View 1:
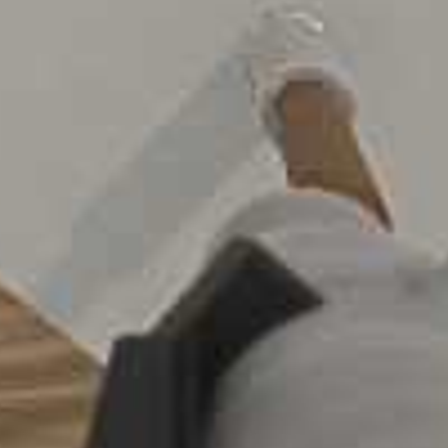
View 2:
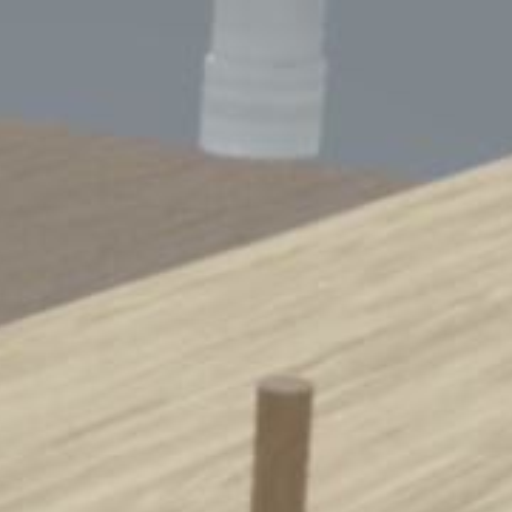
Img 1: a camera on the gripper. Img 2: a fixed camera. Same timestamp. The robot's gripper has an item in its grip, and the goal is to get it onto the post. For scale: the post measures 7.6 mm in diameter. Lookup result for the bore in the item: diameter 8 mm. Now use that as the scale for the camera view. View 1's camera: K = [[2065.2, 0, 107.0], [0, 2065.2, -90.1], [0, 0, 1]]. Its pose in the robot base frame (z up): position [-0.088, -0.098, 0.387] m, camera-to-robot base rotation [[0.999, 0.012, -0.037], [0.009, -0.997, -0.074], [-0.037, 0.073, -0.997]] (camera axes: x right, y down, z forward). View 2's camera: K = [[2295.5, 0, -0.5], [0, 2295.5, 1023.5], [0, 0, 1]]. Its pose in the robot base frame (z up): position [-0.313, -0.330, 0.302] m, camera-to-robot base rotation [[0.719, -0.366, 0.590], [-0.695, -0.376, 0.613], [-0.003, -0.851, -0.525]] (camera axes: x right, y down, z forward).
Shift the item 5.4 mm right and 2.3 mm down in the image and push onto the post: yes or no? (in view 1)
No. Swing the item's back end 2° left, pivoting on its leading end. Then make that move, and push it straight on.
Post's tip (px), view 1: [346, 226]
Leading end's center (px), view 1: [301, 290]
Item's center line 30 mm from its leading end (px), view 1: [352, 428]
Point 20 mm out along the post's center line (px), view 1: [366, 287]
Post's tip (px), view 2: [285, 383]
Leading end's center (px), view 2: [258, 150]
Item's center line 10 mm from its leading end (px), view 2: [265, 64]
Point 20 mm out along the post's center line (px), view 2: [295, 228]
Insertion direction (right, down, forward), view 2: [0.00, 0.85, 0.52]
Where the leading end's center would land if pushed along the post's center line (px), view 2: [246, 388]
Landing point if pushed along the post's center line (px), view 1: [281, 199]
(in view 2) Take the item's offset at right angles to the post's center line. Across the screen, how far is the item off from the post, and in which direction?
5.2 mm to the left
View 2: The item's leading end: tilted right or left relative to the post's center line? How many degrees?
Left, 1°
